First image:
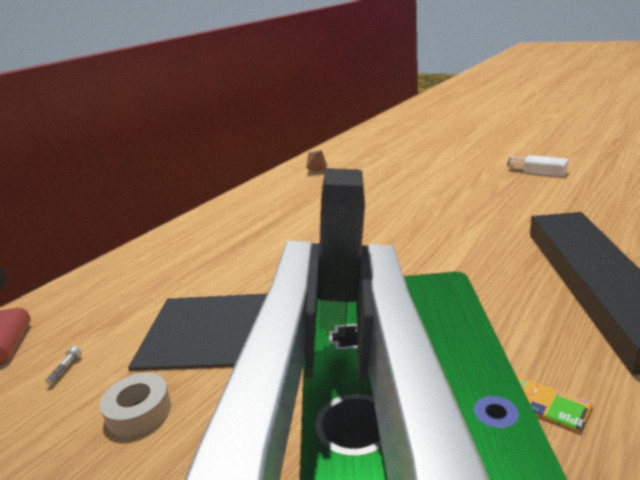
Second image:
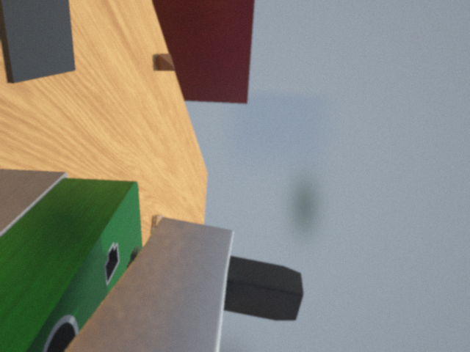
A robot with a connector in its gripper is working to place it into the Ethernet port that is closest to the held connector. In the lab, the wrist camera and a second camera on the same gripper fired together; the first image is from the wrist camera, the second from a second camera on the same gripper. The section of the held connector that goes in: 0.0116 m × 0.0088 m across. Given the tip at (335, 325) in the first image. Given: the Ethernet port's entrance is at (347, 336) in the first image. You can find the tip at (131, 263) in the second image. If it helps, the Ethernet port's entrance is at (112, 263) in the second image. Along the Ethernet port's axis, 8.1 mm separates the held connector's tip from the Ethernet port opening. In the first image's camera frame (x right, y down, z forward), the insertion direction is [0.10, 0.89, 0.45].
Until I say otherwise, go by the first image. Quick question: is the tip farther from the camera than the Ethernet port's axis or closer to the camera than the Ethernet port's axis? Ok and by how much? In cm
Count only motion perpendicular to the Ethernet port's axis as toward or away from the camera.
0.42 cm closer

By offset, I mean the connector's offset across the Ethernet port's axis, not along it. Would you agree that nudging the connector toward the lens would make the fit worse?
Yes

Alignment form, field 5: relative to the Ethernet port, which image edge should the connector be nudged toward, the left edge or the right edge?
Right edge

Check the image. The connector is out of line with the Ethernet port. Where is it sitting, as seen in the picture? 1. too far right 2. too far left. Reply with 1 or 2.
2

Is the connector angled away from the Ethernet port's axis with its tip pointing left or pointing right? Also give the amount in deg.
7.4° left

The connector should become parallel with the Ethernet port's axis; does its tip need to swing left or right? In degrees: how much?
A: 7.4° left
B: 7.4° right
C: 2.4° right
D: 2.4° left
B

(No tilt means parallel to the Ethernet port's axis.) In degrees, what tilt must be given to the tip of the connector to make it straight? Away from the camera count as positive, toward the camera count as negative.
-3.4°

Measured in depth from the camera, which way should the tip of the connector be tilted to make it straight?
Toward the camera
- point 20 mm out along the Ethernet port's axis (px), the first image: (342, 288)
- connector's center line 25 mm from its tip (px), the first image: (339, 264)
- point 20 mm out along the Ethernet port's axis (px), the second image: (170, 266)
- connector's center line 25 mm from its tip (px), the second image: (206, 278)
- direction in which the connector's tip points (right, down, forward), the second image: [-0.98, -0.19, 0.01]
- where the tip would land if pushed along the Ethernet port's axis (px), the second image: (107, 262)
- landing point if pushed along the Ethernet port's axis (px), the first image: (337, 344)
